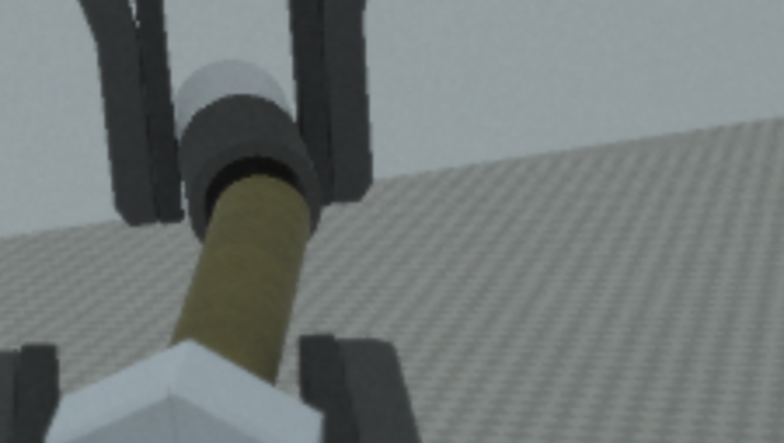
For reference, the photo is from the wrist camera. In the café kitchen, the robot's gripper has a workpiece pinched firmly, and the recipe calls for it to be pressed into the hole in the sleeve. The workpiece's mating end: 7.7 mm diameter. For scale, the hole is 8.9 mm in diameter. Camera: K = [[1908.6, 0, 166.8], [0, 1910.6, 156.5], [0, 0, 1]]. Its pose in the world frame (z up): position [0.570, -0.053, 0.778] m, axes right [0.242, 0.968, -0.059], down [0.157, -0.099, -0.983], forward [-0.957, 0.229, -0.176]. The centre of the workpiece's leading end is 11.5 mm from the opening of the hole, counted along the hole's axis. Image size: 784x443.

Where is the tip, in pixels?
[262, 221]
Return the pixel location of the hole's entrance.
[255, 205]
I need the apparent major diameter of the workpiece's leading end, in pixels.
98 px
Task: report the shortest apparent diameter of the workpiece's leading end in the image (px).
87 px
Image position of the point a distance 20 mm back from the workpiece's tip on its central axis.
[228, 343]
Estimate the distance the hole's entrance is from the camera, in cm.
16.3 cm
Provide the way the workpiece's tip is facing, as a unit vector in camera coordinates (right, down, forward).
[0.16, -0.40, 0.90]
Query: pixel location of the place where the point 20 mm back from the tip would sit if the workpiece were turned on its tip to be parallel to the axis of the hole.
[292, 322]
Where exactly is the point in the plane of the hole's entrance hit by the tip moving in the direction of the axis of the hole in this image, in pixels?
[248, 173]
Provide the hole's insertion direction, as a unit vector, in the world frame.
[-0.97, 0.19, 0.15]
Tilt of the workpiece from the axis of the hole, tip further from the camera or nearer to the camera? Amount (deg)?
Nearer, 1°
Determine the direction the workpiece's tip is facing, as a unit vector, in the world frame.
[-0.89, 0.41, 0.22]
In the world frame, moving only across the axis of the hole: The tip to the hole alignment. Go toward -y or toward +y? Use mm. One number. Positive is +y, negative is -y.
0.6
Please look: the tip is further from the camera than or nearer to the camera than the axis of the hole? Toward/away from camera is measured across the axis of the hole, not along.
Nearer
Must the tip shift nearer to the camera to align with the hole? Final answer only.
No
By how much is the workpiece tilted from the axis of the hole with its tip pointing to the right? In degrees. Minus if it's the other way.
14
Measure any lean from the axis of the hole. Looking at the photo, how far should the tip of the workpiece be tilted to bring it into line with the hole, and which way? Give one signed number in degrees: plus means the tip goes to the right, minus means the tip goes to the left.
-14°
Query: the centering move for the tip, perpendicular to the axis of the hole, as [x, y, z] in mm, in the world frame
[-0.3, 0.6, -2.9]
